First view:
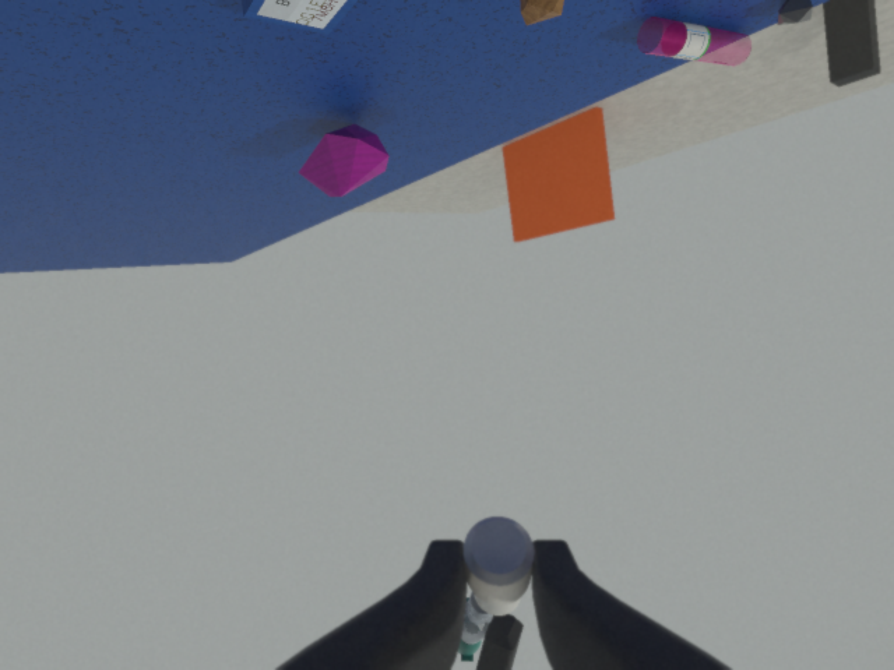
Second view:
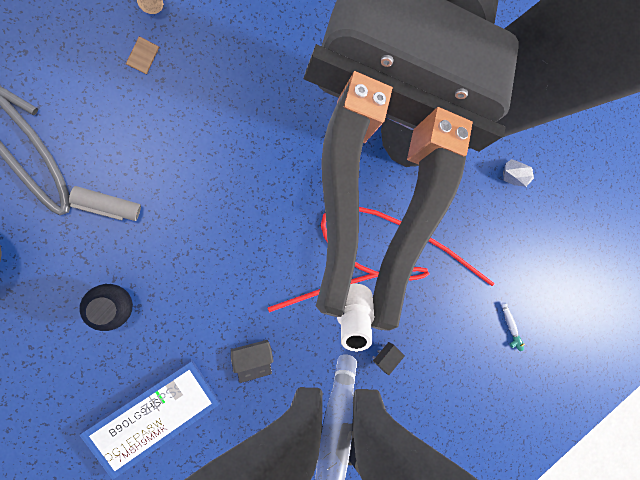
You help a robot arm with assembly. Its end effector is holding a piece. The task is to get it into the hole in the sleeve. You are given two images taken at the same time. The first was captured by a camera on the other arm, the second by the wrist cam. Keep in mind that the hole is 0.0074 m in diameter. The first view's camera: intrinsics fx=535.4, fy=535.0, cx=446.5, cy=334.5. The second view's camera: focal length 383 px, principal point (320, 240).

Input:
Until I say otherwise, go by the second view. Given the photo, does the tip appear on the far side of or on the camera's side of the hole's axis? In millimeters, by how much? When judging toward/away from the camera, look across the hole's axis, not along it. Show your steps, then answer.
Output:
The second view: tip at (347, 360), hole at (356, 342)
The first view: tip at (483, 599), hole at (497, 590)
Let g be the gap along the axis, d the offset away from the second view's camera, and s the offset to the right in the second view
s ≈ -3.2 mm
In the second view it looks 5.7 mm out along the axis: 0.78 g + 0.62 d + 0.01 s = 5.7
In the first view it looks 2.2 mm out along the axis: 0.33 g - 0.88 d + 0.35 s = 2.2
Solving: g = 8.0 mm, d = -0.8 mm
Final answer: 0.8 mm to the camera's side
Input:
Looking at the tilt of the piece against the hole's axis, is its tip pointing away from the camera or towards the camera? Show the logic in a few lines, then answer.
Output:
Tip at (347, 360)
30 mm back along its center line: (333, 454)
If it were straight, that would be at (348, 453)
The difference has a component of 2.1 px away from the camera
At about 1.72 px/mm, that's 2.1 / 1.72 = 1.2 mm
Its rear end leans asin(1.2 / 30) = 2° that way, so its tip points towards the camera
Final answer: Towards
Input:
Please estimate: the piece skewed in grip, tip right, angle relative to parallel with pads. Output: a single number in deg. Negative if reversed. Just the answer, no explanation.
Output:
8
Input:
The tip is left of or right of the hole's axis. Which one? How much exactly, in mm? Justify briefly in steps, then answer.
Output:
Tip at (347, 360), hole at (356, 342)
Gap along the axis ≈ 8.0 mm
Pushed straight in, it lands at (347, 340)
Its miss has a component of 9.2 px left
Scale that way ≈ 2.86 px/mm
Offset = 9.2 / 2.86 = 3.2 mm
Final answer: 3.2 mm left
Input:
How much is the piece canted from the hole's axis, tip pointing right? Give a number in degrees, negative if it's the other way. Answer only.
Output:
8
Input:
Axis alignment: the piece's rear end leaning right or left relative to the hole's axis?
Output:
Left
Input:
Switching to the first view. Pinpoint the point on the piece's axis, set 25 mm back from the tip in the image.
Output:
(474, 621)
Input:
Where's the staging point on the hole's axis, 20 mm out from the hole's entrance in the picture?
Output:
(496, 618)
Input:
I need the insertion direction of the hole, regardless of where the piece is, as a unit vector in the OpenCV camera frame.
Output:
[-0.06, -0.70, -0.71]
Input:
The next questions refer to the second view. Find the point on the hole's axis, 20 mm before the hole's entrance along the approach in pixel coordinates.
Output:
(358, 394)
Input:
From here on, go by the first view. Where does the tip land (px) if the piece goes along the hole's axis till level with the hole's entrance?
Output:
(483, 587)
